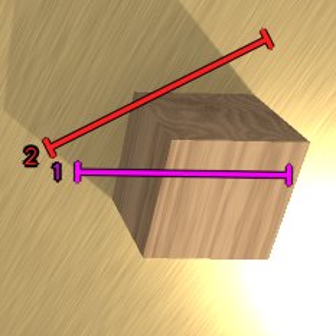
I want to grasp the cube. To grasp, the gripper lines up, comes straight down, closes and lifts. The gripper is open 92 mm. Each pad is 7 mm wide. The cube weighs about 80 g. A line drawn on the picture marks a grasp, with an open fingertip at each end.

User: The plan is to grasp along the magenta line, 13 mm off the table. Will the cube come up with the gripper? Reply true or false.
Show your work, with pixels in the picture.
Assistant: Open fingertips: [77, 171] and [288, 175]
Way in: clear.
The fingers overlap it by 38 mm from their tips.
Width at the pads: 50 mm
Once gripped, the pads press on it head-on.
Weight: about 80 g
Center of mass: [199, 174], 6 mm horizontally from the middle of where it's gripped
The pads can hold that.
Answer: true
